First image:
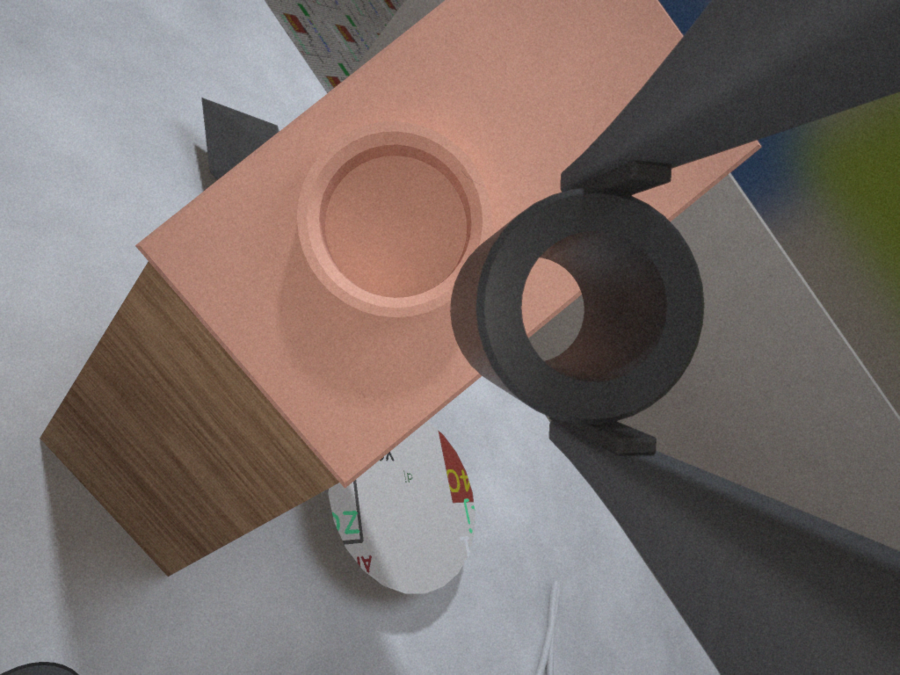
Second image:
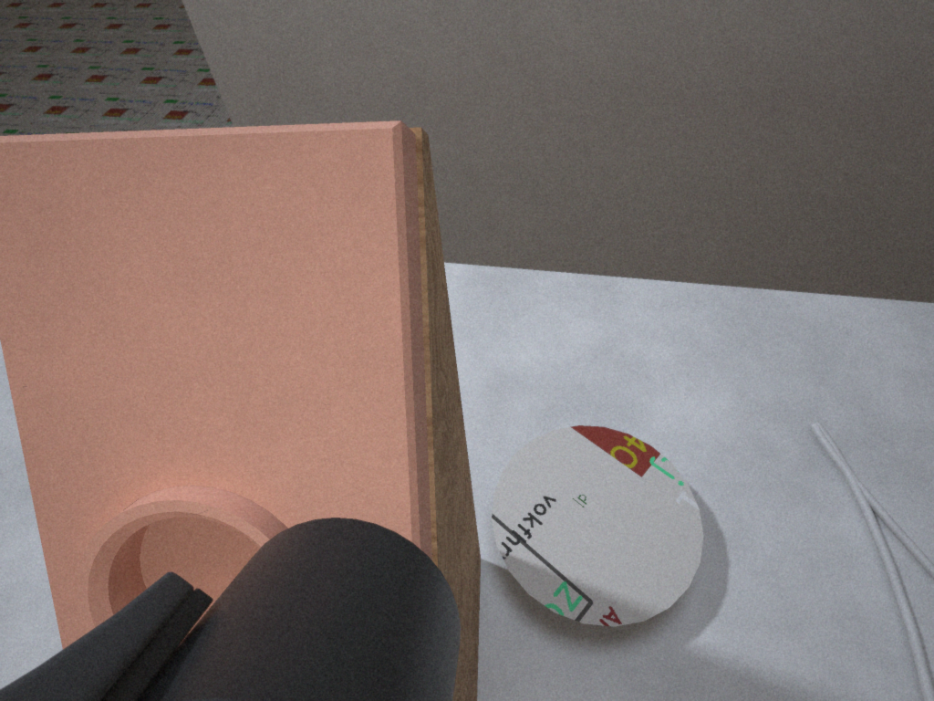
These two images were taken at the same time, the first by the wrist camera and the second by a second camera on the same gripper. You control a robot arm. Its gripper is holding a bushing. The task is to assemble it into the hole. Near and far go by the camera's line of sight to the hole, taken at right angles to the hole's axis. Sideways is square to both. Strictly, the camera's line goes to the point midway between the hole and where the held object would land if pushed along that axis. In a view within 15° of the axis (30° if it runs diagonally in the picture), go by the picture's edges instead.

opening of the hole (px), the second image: (191, 610)
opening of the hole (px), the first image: (396, 220)

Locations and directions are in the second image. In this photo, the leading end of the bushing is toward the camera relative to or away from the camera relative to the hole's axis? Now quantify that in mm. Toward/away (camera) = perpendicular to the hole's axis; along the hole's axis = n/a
toward, 23 mm

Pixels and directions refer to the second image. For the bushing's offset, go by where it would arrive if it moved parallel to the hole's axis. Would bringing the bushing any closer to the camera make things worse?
Yes
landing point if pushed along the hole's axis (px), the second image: (368, 569)
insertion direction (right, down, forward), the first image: [-0.08, -0.06, 0.99]
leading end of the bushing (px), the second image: (345, 624)
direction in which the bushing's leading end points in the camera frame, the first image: [-0.11, -0.03, 0.99]
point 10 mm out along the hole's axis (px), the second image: (152, 657)
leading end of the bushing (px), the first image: (533, 309)
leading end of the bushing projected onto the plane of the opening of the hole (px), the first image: (518, 309)

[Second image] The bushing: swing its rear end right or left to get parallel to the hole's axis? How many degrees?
right, 1°
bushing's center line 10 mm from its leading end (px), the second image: (320, 682)
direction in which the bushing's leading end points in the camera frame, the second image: [0.08, -0.18, 0.98]

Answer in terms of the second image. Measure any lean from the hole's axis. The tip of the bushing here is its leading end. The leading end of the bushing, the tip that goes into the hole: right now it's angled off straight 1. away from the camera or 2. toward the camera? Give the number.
1
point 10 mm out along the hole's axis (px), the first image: (395, 211)
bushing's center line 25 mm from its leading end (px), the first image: (581, 307)
